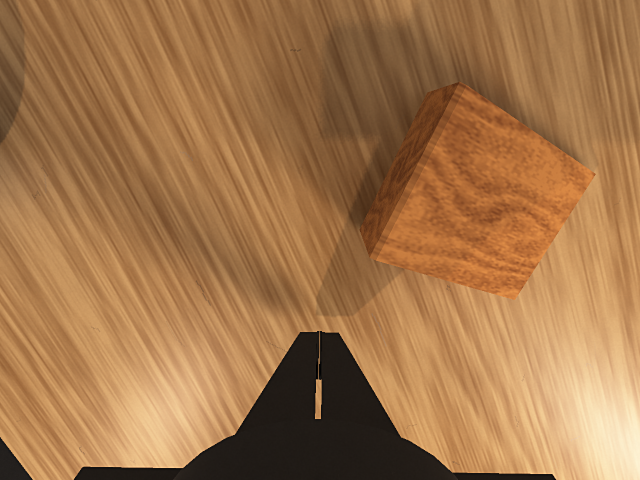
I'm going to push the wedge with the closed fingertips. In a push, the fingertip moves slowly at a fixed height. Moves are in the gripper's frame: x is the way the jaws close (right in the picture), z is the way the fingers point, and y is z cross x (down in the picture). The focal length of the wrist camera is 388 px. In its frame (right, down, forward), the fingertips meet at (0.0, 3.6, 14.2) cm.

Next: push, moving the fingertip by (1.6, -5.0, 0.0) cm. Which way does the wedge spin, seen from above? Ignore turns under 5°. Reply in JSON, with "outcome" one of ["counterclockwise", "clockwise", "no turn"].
{"outcome": "clockwise"}
